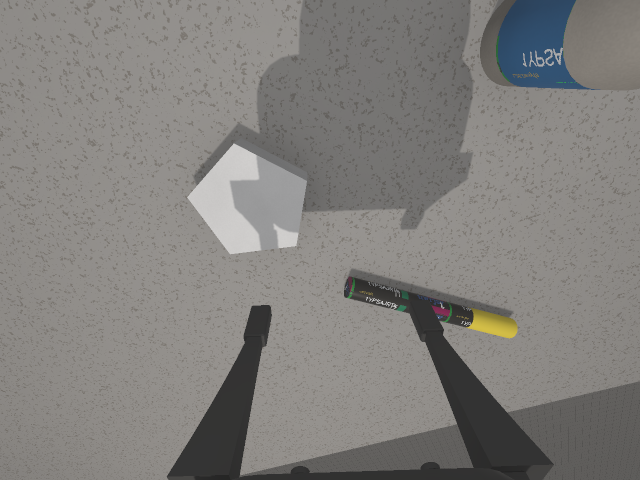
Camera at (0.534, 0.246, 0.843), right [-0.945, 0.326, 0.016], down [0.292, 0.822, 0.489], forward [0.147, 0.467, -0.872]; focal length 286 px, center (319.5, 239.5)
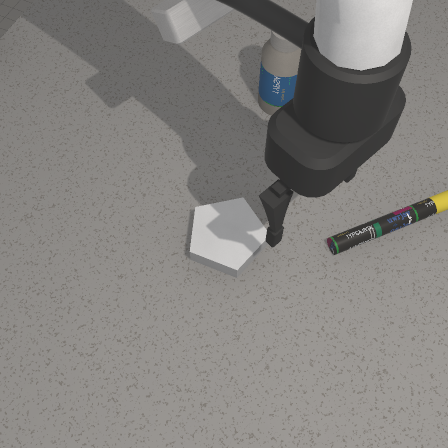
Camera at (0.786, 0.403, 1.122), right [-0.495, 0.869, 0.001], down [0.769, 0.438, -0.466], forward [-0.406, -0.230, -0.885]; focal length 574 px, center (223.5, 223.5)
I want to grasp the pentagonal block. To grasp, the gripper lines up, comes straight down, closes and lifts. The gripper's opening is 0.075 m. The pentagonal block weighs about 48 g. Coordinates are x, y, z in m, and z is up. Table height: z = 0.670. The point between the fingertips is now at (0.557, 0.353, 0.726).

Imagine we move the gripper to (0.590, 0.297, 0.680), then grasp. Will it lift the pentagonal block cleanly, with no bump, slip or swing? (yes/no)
yes

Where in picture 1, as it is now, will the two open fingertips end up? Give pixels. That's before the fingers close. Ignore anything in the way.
(193, 205) and (316, 202)
